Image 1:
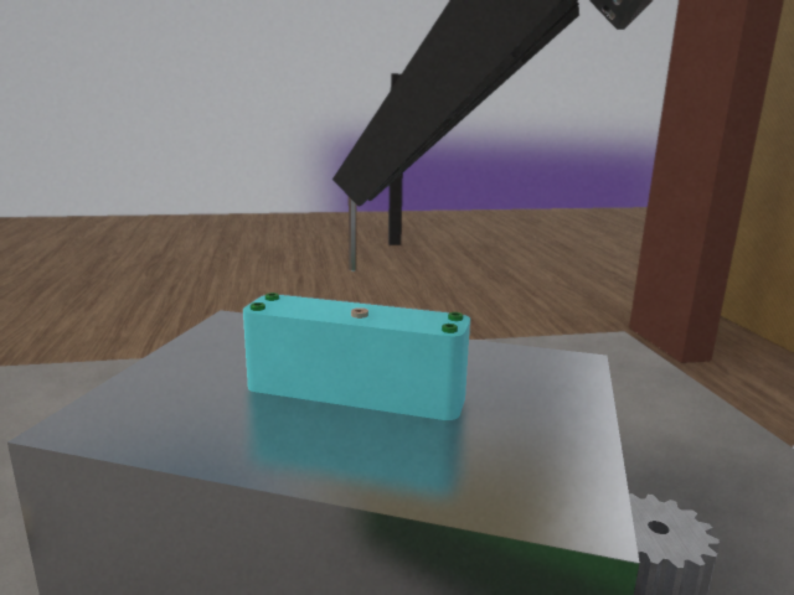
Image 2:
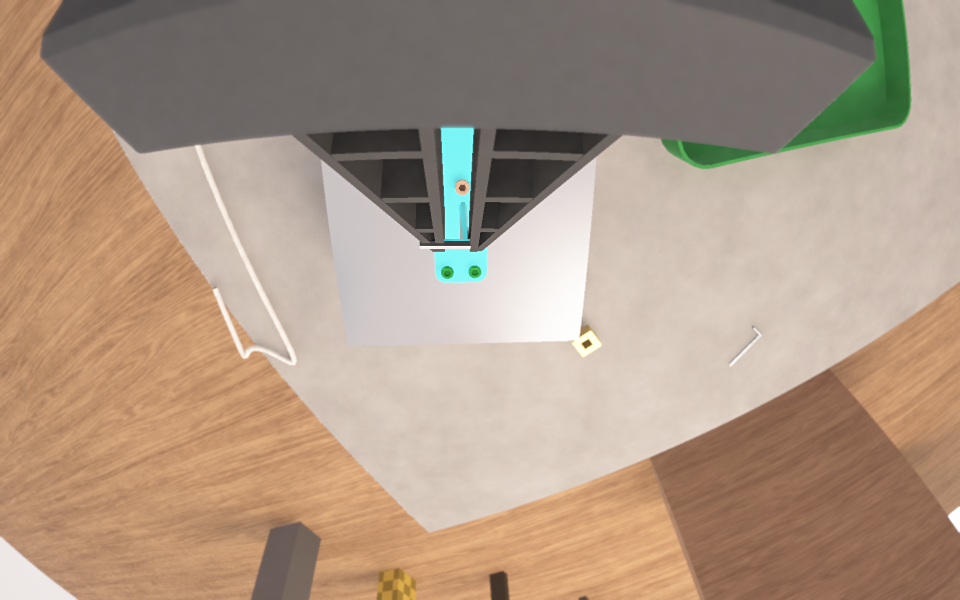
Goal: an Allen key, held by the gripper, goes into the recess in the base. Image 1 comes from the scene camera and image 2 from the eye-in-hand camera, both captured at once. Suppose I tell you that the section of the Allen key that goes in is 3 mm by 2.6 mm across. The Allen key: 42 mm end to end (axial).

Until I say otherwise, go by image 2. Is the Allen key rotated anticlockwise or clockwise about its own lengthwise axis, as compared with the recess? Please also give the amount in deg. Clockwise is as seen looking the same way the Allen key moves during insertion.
Can't tell exactly from this view: probably between 9.0° clockwise and 25.0° anticlockwise. A closer look or another angle would help.

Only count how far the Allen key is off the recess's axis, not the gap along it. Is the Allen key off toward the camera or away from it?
away

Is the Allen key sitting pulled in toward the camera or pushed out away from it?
Pushed out away from the camera, 2.7 mm.
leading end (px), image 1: [352, 269]
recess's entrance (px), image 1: [359, 310]
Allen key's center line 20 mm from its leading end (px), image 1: [352, 216]
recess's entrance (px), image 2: [462, 187]
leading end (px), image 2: [462, 205]
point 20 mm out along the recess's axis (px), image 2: [462, 201]
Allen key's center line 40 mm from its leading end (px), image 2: [465, 243]
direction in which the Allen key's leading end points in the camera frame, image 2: [-0.05, -0.48, 0.87]
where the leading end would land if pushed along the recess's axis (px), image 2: [462, 194]
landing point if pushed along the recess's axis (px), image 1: [353, 309]

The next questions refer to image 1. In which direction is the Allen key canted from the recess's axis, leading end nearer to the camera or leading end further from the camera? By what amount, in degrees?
further, 0.4°

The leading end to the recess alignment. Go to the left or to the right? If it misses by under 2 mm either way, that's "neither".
right

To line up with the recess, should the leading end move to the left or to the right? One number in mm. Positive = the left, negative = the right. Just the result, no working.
-2.6
